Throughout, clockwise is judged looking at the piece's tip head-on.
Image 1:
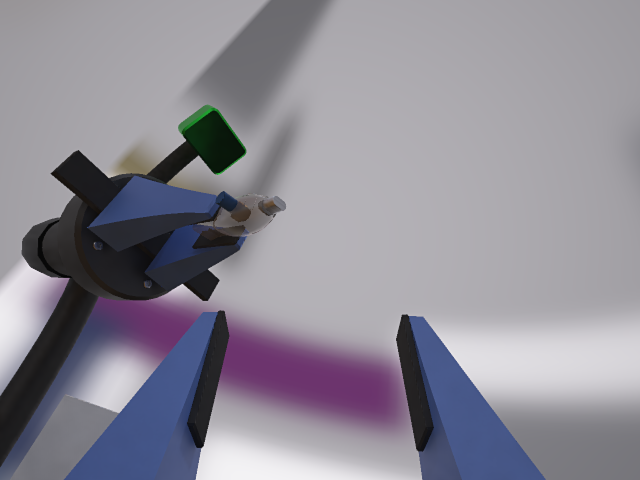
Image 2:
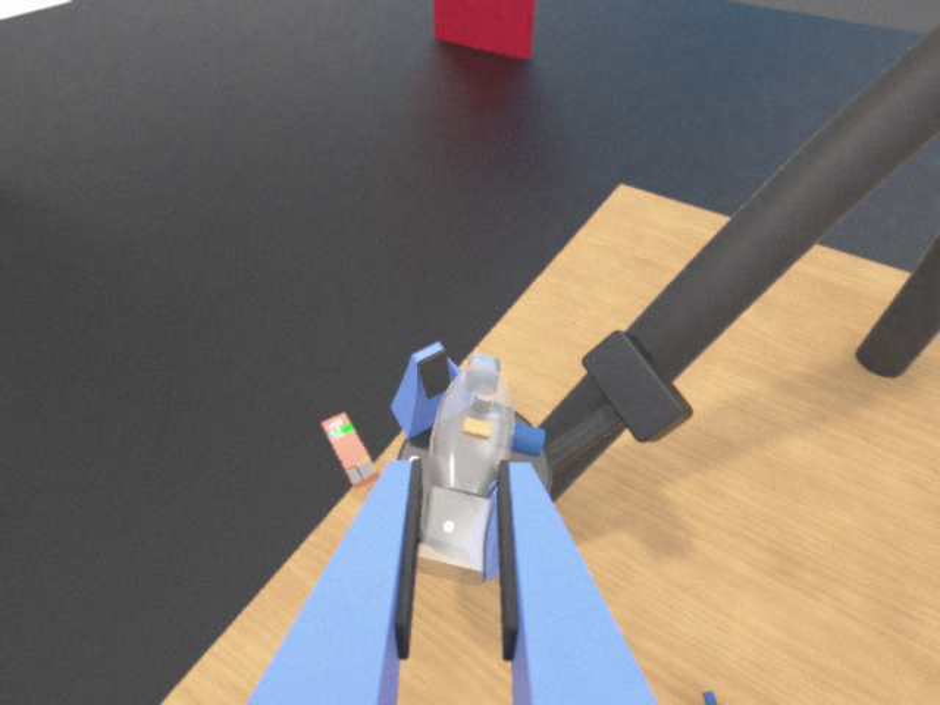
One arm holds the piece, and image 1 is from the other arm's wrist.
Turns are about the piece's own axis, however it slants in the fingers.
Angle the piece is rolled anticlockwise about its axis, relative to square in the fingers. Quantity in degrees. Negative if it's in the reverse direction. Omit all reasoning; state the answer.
+11

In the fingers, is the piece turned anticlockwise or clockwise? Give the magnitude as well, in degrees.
11° anticlockwise
